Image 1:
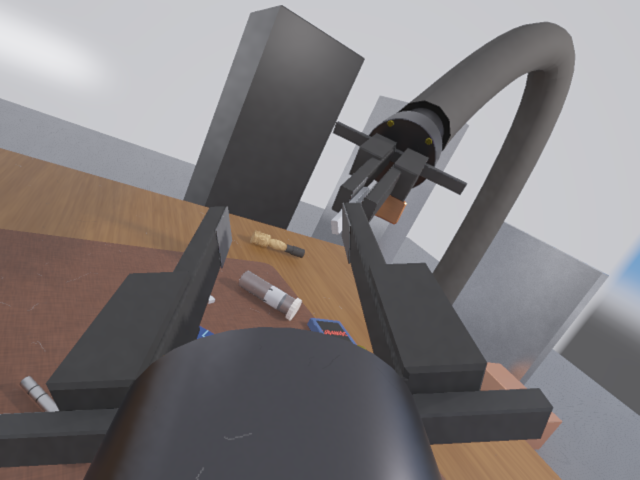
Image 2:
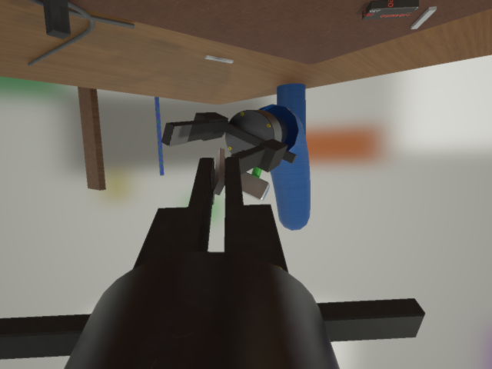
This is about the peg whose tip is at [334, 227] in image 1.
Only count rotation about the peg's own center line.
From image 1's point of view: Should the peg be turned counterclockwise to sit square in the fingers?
No
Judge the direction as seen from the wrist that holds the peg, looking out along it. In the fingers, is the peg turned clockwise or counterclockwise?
Clockwise
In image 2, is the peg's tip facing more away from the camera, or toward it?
Away
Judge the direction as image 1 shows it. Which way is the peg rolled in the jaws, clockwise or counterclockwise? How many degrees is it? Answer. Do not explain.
Counterclockwise, 26 degrees
